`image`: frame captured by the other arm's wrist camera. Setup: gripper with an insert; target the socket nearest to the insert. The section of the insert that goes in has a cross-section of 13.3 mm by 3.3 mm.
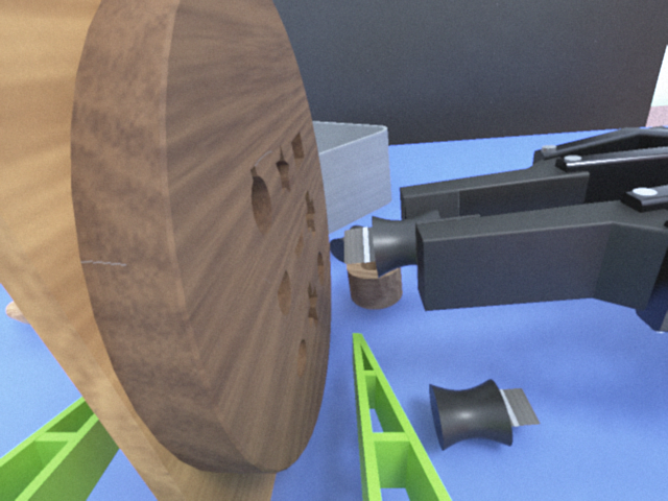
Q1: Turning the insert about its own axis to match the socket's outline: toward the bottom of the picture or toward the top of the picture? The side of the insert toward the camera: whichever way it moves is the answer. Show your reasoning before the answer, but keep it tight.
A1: Across its tip, its midline runs from (344, 234) to (345, 265)
Matched to the socket, that would run from (346, 240) to (343, 259)
So it's rolled about 26° toward the bottom of the picture
=> Up

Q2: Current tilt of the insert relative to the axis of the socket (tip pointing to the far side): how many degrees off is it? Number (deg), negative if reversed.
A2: 1

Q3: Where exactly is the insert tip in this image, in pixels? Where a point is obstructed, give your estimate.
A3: (345, 249)

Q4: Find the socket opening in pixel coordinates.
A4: (300, 246)

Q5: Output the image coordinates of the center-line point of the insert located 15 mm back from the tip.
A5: (391, 244)

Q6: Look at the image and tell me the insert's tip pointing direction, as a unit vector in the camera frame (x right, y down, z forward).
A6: [-0.98, 0.12, 0.17]

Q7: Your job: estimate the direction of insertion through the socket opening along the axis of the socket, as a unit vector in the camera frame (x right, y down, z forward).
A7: [-0.99, 0.08, 0.14]

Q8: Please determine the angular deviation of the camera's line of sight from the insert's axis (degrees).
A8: 82

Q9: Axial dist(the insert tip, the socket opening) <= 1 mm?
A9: No

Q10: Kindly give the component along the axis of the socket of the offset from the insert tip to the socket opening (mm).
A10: 14.4

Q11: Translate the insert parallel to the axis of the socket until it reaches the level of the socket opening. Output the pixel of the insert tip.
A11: (301, 253)

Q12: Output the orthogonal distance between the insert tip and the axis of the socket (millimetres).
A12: 3.0
